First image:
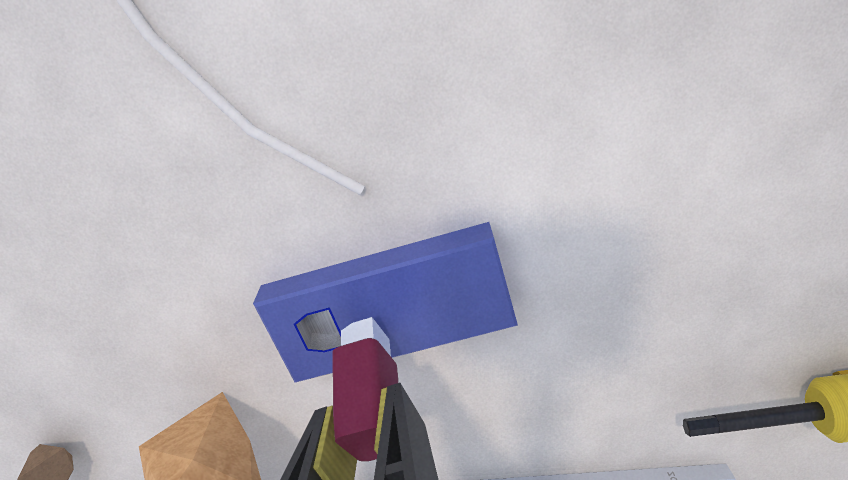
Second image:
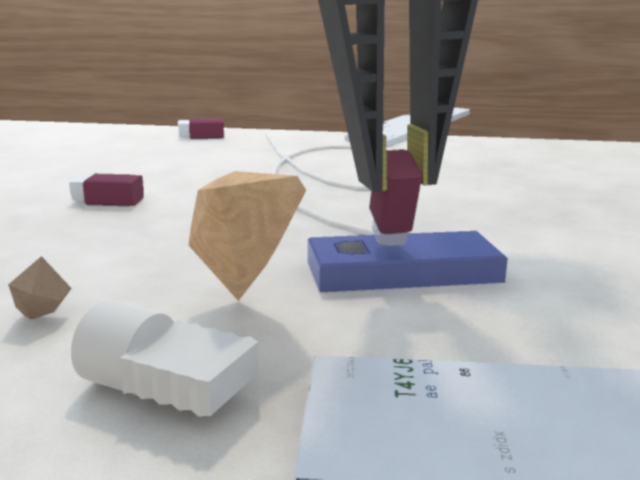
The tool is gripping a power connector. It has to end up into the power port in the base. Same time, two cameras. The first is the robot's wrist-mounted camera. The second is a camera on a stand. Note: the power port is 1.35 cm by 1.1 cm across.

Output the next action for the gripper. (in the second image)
Tilt the power connector's rear end 4° left and 21° to the far side, pivoting on its leading end. Roll it 4° clockwise, as seen from its rear end. Move the power connector 14.0 mm left and 2.3 mm to the near side. Then slide it straight in.
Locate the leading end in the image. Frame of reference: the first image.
(364, 332)
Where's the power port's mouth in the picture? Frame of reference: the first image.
(319, 332)
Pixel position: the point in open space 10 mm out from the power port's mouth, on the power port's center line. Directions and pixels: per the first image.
(314, 353)
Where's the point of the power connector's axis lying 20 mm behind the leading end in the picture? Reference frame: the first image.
(367, 396)
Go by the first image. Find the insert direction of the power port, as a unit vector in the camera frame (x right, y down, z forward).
[-0.03, -0.46, 0.89]
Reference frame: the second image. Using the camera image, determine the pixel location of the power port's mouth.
(351, 247)
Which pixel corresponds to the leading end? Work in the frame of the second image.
(387, 235)
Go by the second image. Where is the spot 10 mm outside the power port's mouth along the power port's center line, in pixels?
(351, 223)
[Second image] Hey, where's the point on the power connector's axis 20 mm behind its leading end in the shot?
(394, 193)
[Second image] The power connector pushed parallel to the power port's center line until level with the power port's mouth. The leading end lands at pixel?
(387, 246)
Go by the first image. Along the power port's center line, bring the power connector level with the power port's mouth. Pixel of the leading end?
(365, 323)
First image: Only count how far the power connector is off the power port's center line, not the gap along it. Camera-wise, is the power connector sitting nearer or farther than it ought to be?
nearer
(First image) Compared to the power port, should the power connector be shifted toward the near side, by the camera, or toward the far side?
Toward the far side, 5.8 mm.
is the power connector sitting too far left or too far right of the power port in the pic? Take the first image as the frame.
too far right
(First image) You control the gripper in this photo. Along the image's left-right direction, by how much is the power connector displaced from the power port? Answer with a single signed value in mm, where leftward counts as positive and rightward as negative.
-12.9 mm
